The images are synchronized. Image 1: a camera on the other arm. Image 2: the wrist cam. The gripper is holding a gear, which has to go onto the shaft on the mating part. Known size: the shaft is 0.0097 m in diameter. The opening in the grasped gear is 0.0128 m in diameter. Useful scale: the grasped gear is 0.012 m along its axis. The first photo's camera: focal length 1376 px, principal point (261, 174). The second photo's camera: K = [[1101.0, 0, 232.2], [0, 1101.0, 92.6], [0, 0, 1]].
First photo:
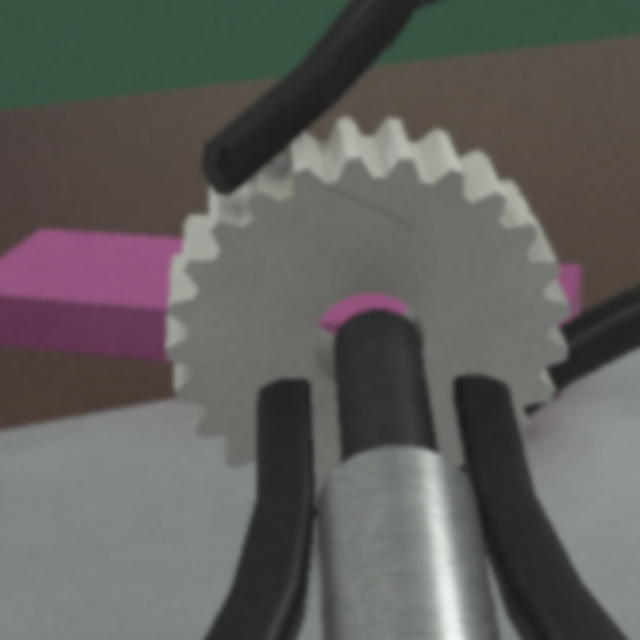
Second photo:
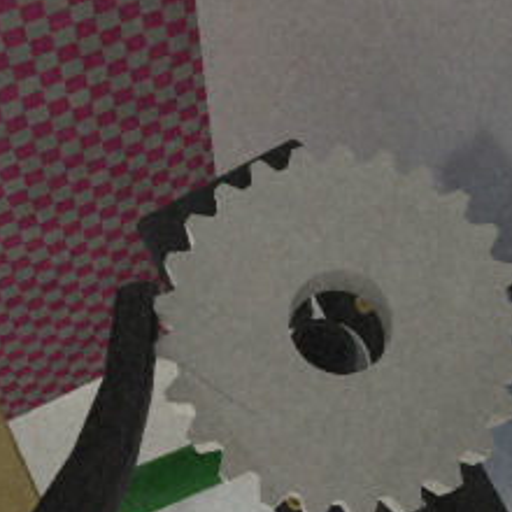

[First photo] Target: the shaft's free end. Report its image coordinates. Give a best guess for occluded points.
(376, 338)

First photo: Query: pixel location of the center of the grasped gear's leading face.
(368, 343)

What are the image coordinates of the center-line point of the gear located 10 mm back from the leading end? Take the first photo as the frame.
(359, 300)

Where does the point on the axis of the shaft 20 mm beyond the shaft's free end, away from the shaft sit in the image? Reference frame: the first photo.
(365, 243)

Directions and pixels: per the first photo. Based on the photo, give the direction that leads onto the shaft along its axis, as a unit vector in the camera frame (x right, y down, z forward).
[-0.01, 0.48, -0.88]

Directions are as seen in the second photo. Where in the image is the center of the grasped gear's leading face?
(335, 338)

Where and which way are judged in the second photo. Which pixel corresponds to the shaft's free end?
(320, 353)

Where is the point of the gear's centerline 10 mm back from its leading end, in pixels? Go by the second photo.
(340, 323)

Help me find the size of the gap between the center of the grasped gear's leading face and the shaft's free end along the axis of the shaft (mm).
3

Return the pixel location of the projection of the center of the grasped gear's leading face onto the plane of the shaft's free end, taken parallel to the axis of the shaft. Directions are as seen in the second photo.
(335, 340)

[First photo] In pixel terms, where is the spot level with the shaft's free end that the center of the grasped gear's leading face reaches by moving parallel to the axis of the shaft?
(370, 357)

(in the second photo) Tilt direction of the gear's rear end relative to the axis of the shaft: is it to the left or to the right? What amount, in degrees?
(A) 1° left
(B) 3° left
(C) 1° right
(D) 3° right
D

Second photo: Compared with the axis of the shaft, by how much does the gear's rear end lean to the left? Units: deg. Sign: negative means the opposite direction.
-3

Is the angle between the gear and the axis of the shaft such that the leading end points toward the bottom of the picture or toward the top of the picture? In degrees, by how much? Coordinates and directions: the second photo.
5° down

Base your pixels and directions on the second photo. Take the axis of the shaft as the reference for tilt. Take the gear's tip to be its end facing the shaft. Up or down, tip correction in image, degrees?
Up 5°

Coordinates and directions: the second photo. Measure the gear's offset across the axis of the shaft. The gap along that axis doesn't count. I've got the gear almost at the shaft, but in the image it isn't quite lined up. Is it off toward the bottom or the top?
top

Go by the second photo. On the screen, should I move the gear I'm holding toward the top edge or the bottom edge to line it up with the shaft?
bottom
